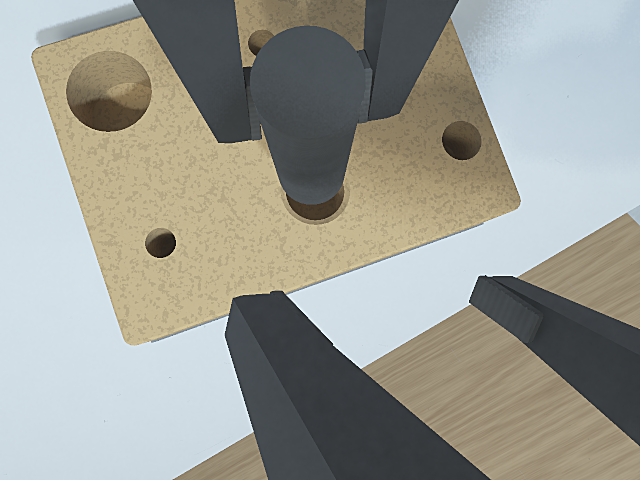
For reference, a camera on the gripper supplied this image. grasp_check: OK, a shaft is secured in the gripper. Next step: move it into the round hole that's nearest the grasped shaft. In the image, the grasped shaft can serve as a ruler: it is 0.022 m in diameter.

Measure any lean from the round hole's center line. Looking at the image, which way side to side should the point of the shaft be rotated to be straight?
Left
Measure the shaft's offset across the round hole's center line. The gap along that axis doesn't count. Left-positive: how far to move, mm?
-4 mm
